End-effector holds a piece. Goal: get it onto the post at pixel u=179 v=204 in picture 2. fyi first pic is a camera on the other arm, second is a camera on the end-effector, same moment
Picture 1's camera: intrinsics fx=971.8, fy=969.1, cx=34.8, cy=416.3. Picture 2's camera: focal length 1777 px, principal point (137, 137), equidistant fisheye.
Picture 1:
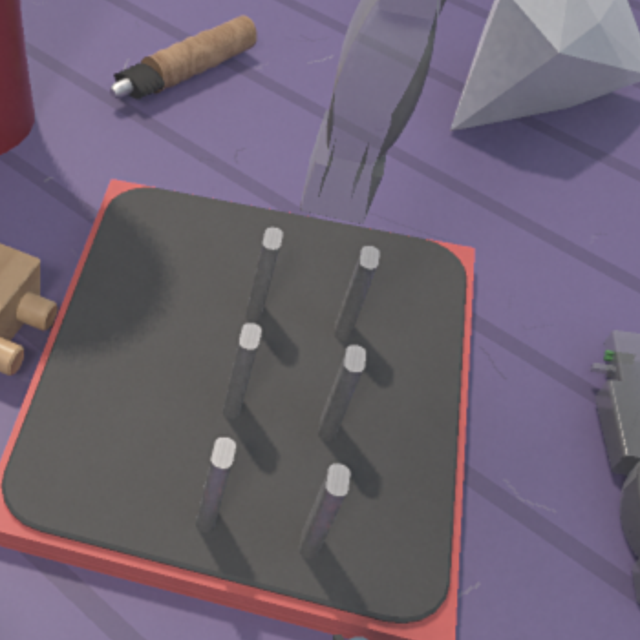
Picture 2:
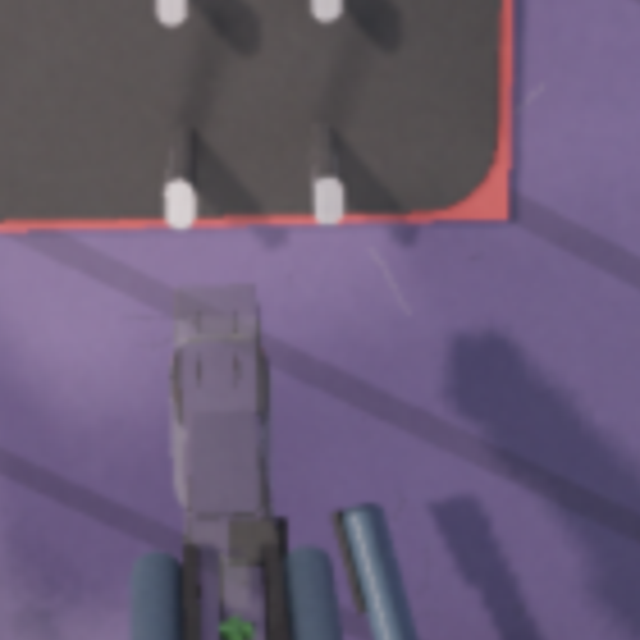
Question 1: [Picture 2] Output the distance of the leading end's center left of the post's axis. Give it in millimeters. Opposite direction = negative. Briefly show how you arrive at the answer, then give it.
Leading end at (216, 334), post at (179, 204)
Gap along the axis ≈ 58.0 mm
Pushed straight on, it lands at (221, 152)
Its miss has a component of 38.6 px right
Scale that way ≈ 7.03 px/mm
Offset = 38.6 / 7.03 = 5.5 mm
So: -5.5
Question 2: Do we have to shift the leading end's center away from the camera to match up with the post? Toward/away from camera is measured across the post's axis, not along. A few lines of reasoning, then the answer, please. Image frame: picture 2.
Picture 2: leading end at (216, 334), post at (179, 204)
Picture 1: leading end at (335, 191), post at (223, 452)
Let g be the gap along the axis, d the offset away from picture 2's camera, and s the offset to the right in picture 2
s ≈ 5.5 mm
In picture 2 it looks 14.0 mm out along the axis: 0.38 g + 0.93 d - 0.03 s = 14.0
In picture 1 it looks 40.5 mm out along the axis: 0.59 g - 0.81 d - 0.05 s = 40.5
Solving: g = 57.7 mm, d = -8.3 mm
So: Yes
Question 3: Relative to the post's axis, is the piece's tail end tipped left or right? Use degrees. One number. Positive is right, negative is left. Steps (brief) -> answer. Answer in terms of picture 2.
Leading end at (216, 334)
50 mm back along its center line: (231, 588)
If it were straight, that would be at (207, 589)
The difference has a component of 23.6 px right
At about 11.61 px/mm, that's 23.6 / 11.61 = 2.0 mm
Its tail end leans asin(2.0 / 50) = 2° that way, so its leading end points left
So: 2
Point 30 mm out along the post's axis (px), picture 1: (250, 348)
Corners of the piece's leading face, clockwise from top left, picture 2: (173, 285), (255, 282), (257, 381), (177, 384)
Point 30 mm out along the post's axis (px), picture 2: (172, 293)
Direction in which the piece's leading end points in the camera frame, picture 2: [0.01, -0.34, 0.94]
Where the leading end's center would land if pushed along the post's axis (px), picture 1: (262, 428)
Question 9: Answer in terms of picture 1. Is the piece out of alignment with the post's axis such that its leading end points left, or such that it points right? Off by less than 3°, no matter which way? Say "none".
none
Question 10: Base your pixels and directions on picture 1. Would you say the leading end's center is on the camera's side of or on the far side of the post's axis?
Far side
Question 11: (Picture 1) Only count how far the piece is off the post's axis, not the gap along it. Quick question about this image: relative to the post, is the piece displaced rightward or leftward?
It's displaced rightward.
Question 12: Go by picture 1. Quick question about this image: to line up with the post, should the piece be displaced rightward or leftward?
It should be displaced leftward.
